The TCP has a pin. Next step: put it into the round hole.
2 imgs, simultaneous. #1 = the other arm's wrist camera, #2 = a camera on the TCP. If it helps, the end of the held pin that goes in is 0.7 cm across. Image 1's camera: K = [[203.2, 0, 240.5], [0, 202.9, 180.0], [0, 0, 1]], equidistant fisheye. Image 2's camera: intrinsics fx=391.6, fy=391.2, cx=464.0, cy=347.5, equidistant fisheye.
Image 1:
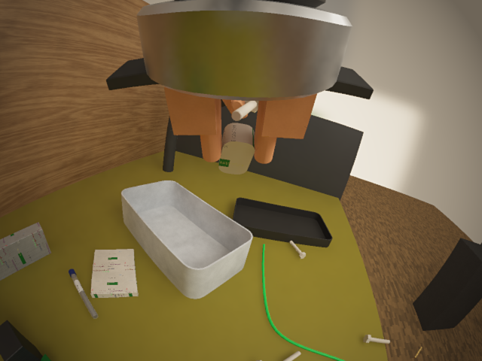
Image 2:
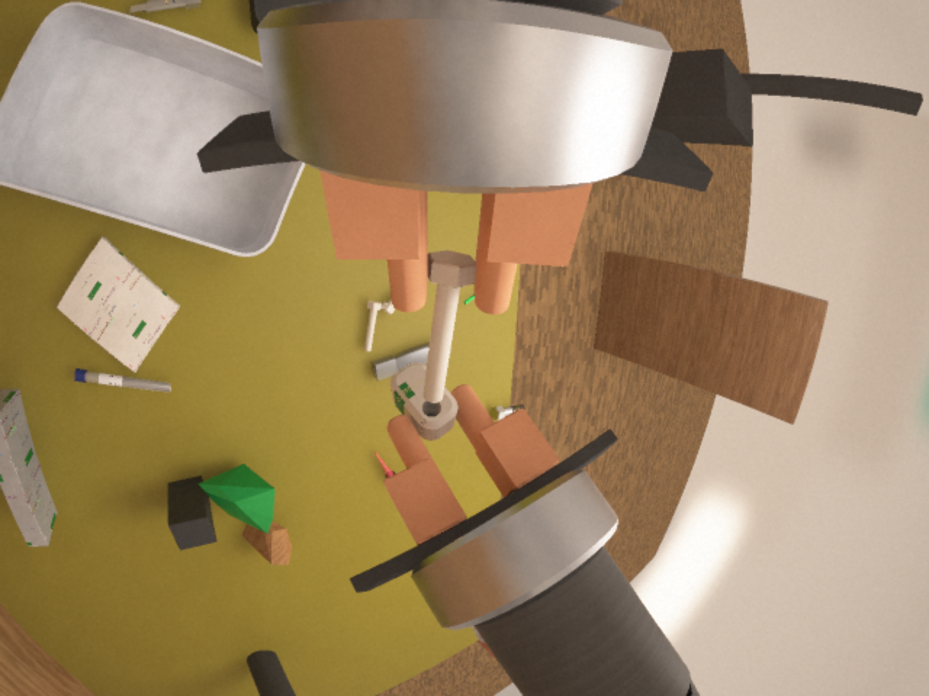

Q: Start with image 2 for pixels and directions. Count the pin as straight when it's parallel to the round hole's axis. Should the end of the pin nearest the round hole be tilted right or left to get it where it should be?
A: right
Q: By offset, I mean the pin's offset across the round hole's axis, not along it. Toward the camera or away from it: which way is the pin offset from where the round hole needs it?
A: Toward
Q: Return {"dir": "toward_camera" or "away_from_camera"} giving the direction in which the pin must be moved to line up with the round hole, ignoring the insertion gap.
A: {"dir": "away_from_camera"}
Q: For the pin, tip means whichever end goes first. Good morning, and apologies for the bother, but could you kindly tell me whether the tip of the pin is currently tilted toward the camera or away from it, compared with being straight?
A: Toward
